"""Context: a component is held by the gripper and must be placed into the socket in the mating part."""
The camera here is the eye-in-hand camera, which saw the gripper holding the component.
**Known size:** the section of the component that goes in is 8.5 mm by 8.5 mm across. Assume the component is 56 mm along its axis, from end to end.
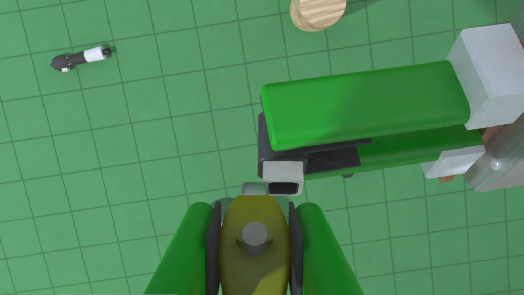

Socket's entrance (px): (282, 188)
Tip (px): (254, 189)
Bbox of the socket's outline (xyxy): [267, 182, 298, 194]
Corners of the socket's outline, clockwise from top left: (268, 182), (298, 182), (296, 194), (267, 193)
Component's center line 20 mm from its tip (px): (254, 247)
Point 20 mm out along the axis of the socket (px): (283, 250)
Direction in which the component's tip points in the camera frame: [0.00, -0.77, 0.64]
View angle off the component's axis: 56°
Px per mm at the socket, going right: 3.1
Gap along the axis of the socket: 1.0 mm
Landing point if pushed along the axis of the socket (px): (254, 186)
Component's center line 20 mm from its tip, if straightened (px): (254, 252)
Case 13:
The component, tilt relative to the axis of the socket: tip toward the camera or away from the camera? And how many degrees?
12° away
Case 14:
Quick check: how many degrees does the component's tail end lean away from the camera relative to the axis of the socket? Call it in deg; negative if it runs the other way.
-12
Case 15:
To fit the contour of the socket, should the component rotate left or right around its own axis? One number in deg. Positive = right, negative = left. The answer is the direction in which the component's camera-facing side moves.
0
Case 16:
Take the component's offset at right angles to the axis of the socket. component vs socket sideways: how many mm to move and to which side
8.7 mm, right
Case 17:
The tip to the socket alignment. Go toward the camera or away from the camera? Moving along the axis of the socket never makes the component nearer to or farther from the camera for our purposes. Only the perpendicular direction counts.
Away
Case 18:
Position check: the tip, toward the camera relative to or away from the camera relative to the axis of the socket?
Toward
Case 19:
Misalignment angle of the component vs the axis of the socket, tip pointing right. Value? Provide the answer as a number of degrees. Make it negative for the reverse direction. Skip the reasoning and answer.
0
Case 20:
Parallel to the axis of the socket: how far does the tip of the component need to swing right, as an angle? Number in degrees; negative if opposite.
0
